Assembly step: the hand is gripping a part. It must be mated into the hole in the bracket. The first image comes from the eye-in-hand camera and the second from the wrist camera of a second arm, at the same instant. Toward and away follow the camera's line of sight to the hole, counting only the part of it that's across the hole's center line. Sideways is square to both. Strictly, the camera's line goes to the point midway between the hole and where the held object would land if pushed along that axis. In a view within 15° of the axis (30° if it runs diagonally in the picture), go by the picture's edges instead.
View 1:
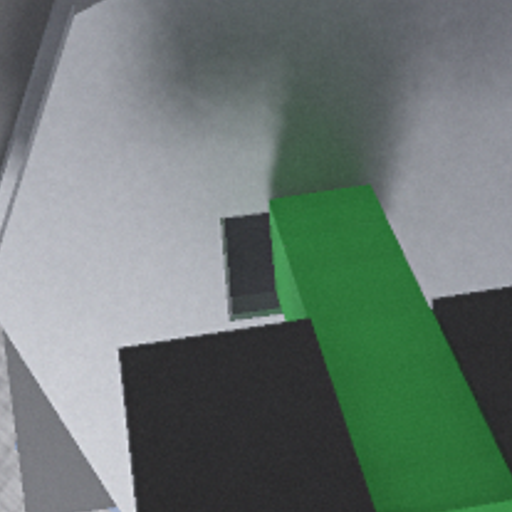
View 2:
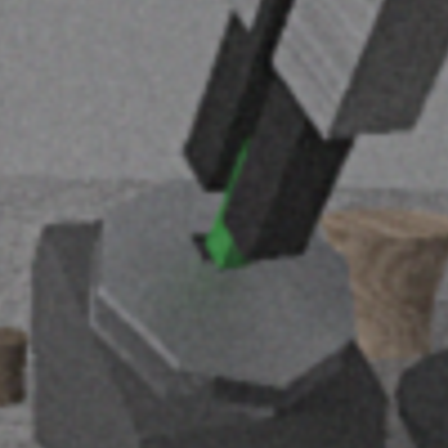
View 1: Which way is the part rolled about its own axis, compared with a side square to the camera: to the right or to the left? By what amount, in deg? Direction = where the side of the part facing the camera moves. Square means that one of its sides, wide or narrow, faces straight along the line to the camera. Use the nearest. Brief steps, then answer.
Across its tip, its midline runs from (271, 243) to (372, 228)
Square to the camera, that would run from (274, 255) to (370, 216)
So it's rolled about 15° to the right
=> 15° right
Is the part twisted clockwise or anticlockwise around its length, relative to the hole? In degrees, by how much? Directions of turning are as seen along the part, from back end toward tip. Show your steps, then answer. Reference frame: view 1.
Across its tip, its midline runs from (271, 243) to (372, 228)
Matched to the hole, that would run from (271, 243) to (373, 229)
So it's rolled about 1° anticlockwise
=> 1° anticlockwise
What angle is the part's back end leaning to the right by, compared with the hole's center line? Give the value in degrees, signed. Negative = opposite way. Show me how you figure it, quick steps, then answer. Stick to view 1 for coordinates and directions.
Tip at (322, 236)
30 mm back along its center line: (424, 497)
If it were straight, that would be at (424, 497)
The difference has a component of 0.0 px to the right
At about 15.66 px/mm, that's 0.0 / 15.66 = 0.0 mm
Its back end leans asin(0.0 / 30) = 0° that way
=> 0
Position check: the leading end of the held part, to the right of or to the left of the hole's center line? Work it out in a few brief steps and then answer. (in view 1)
Tip at (322, 236), hole at (282, 262)
Gap along the axis ≈ 0.1 mm
Pushed straight in, it lands at (321, 235)
Its miss has a component of 46.4 px to the right
Scale that way ≈ 11.71 px/mm
Offset = 46.4 / 11.71 = 4.0 mm
=> Right
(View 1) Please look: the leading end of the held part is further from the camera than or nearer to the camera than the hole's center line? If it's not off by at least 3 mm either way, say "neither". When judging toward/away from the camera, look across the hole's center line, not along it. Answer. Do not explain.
neither
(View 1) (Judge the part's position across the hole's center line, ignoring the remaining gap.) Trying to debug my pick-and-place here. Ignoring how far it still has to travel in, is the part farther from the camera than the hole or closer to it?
Closer
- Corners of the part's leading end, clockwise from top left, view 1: (267, 197), (369, 181), (376, 274), (275, 289)
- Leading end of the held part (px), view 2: (227, 256)
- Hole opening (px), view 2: (214, 246)
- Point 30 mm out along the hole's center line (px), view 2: (250, 155)
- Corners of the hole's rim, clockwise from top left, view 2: (190, 235), (223, 232), (238, 258), (205, 262)
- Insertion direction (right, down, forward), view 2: [-0.16, 0.69, 0.71]
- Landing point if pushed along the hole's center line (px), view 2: (227, 256)
